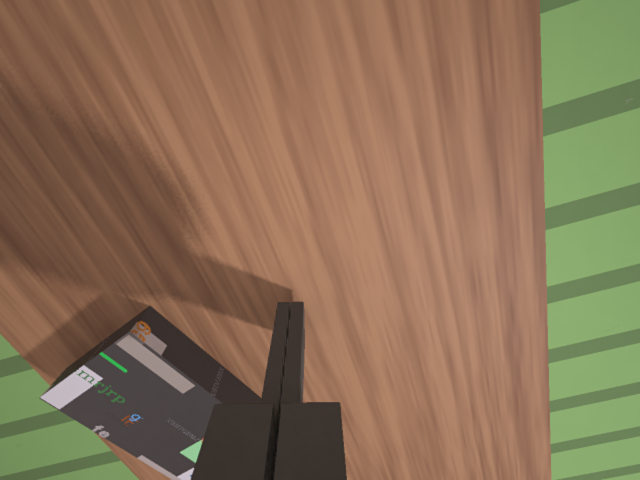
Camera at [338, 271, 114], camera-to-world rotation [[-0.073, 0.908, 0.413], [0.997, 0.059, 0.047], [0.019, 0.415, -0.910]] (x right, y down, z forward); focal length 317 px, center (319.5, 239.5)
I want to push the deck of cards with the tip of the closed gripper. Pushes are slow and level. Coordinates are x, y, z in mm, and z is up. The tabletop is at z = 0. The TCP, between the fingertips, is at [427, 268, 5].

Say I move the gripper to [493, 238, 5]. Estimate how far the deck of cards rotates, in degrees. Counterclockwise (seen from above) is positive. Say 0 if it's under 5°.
-31

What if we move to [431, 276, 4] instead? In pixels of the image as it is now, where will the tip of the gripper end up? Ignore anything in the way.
[310, 329]

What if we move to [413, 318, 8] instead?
[414, 305]

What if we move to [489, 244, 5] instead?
[239, 418]
